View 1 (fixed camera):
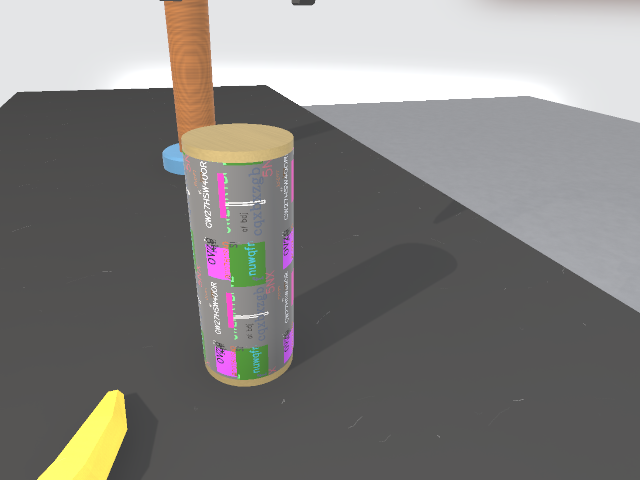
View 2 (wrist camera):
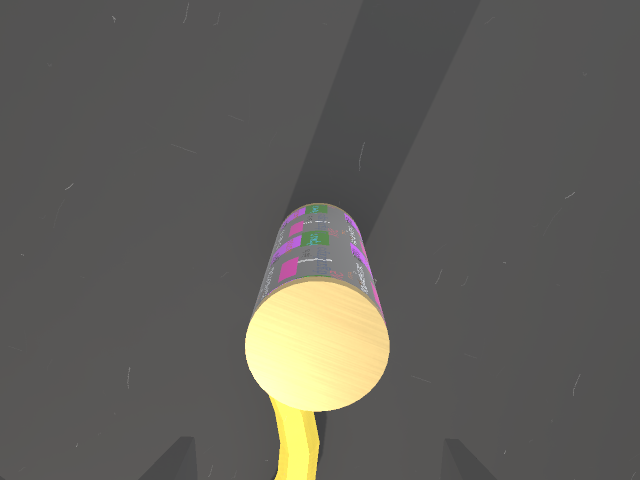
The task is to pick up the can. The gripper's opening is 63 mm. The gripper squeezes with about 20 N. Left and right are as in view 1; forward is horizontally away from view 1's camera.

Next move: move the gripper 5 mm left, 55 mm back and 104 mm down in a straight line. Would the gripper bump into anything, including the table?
No
